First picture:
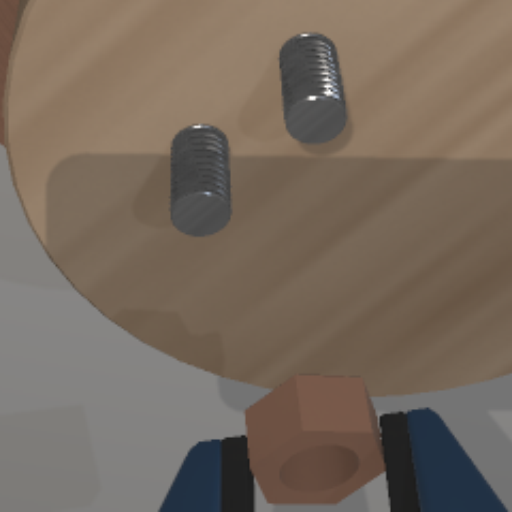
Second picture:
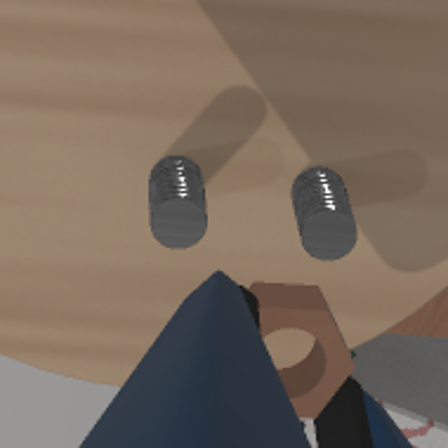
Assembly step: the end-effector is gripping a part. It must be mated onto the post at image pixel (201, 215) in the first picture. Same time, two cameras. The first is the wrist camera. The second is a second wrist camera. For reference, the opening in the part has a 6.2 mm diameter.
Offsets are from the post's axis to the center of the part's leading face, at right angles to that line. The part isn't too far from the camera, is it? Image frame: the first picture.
No, it isn't.
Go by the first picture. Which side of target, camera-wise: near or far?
Near.
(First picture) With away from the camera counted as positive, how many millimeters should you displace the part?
2.5 mm
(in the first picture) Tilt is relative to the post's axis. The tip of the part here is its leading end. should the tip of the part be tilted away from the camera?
yes
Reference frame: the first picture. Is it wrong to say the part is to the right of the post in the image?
No
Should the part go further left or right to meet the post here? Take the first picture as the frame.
left
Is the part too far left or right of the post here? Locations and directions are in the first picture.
right
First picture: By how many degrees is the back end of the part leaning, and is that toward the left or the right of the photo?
3°, toward the right.
